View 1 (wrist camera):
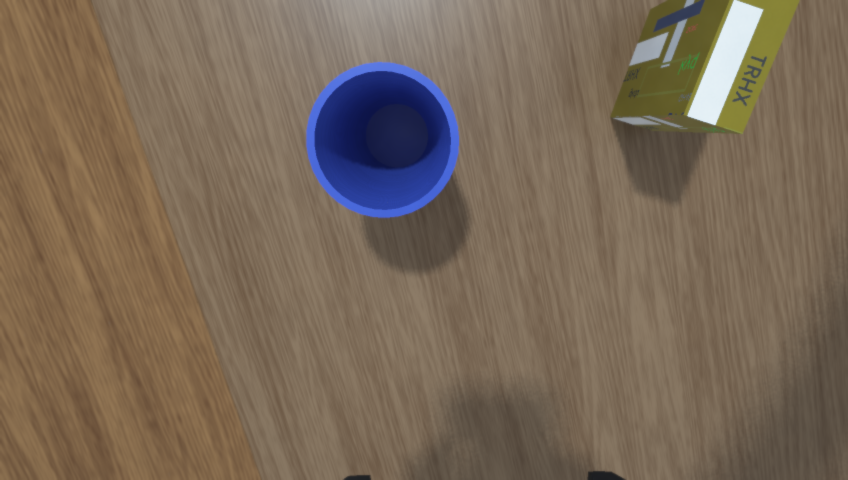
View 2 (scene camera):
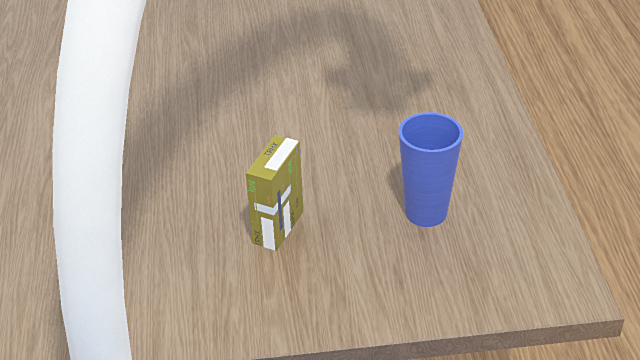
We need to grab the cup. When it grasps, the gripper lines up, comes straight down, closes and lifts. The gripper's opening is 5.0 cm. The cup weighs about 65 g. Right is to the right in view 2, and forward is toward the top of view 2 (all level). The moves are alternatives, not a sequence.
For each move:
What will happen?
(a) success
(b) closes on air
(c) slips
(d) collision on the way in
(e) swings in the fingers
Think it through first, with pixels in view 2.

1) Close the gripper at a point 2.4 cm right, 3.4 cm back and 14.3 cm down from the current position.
Open fingertips: (404, 119) and (451, 120)
Their height above the table: 9.7 cm
Way in: clear.
Between the pads: nothing. They close 0.6 cm to the side of it.
Answer: b

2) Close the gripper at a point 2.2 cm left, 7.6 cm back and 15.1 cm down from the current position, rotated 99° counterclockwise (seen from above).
Open fingertips: (384, 136) and (389, 166)
Their height above the table: 8.8 cm
Way in: clear.
Between the pads: nothing. They close 0.9 cm to the side of it.
Answer: b

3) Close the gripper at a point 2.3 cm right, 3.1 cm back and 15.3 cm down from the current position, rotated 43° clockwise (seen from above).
Open fingertips: (411, 115) and (444, 136)
Their height above the table: 8.7 cm
Way in: a finger hits the cup at (448, 117).
Answer: d
